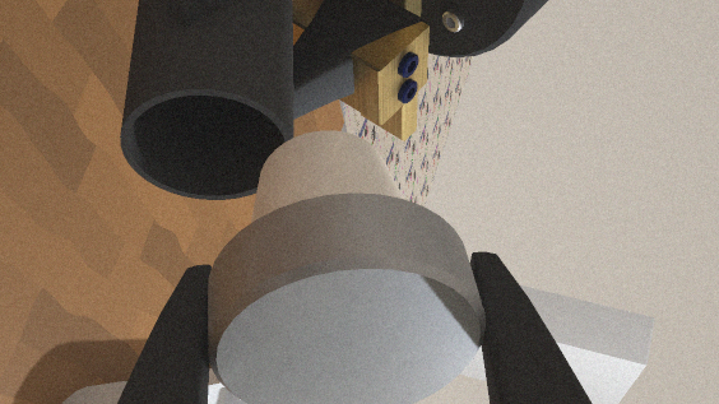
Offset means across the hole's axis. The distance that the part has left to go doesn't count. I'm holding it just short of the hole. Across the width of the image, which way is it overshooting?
To the right.
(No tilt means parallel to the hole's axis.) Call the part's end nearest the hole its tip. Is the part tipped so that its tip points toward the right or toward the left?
Its tip points toward the left.
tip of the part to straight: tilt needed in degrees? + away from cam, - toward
-10.3°
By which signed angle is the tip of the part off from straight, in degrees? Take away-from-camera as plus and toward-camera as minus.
+10.3°
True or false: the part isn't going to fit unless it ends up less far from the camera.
False
